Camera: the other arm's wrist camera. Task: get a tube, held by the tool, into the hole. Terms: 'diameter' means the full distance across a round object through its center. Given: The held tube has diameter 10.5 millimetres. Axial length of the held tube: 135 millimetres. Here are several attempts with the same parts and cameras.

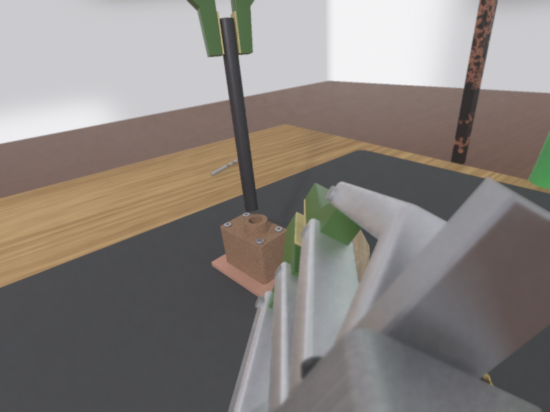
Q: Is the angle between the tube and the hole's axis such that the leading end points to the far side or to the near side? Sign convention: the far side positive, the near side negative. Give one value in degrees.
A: -7
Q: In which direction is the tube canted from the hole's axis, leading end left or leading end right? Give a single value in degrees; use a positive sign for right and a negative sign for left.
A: 0
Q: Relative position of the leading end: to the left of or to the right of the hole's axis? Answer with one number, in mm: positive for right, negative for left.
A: -1.8
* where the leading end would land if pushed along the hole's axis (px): (252, 216)

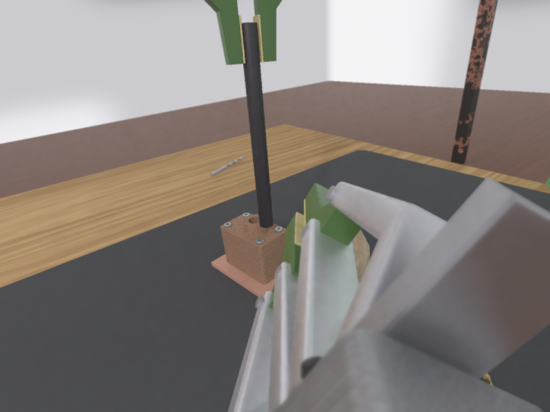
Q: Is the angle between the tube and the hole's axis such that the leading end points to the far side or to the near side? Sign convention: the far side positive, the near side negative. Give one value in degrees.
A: -2
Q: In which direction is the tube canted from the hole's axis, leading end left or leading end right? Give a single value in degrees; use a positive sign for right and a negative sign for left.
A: -1
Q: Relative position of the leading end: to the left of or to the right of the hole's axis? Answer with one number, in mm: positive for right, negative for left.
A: 8.1
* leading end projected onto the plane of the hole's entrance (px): (266, 225)

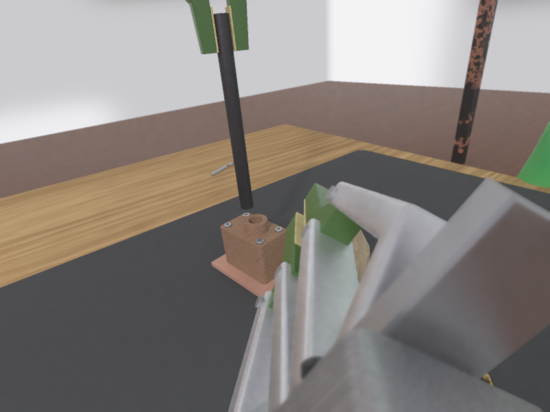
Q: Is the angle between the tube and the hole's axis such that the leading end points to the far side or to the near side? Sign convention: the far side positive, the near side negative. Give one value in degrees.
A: 0
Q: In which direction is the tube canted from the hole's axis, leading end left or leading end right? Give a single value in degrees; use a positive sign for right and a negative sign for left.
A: 0
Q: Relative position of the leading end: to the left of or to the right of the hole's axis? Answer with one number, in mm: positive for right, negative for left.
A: -5.2
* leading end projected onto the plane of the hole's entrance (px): (248, 214)

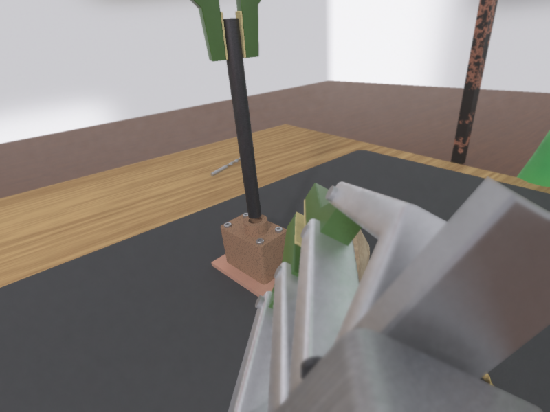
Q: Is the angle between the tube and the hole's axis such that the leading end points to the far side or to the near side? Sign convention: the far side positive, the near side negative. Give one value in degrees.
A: 0
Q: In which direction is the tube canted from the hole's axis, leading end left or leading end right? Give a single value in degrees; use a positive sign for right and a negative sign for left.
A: 0
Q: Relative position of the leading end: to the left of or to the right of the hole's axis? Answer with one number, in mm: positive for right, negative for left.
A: 0.1
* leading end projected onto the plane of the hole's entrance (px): (255, 219)

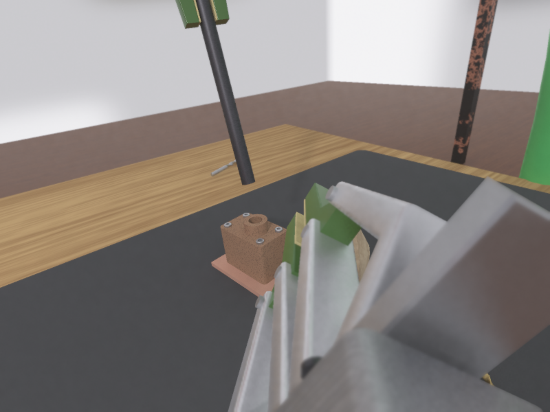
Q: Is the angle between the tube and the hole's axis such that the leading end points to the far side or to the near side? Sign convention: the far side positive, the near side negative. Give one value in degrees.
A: -13
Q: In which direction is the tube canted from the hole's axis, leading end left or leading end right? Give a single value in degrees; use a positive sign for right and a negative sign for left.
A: 7
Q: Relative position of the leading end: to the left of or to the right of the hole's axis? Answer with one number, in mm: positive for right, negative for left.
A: -1.4
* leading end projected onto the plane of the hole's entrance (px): (253, 216)

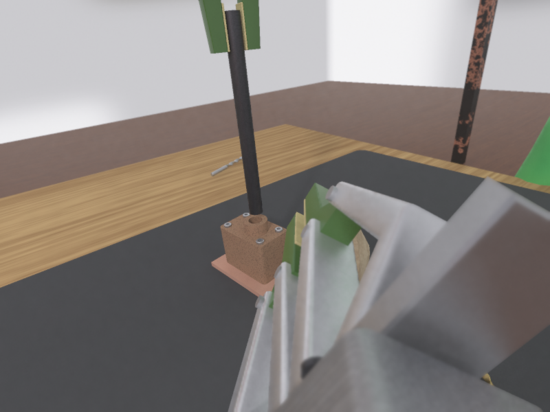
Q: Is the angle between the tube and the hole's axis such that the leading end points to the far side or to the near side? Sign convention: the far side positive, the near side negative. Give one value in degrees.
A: 0
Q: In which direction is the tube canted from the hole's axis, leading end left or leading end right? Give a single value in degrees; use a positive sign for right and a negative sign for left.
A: 0
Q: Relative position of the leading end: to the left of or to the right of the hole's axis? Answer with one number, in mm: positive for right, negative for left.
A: 1.5
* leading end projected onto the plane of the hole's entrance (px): (257, 220)
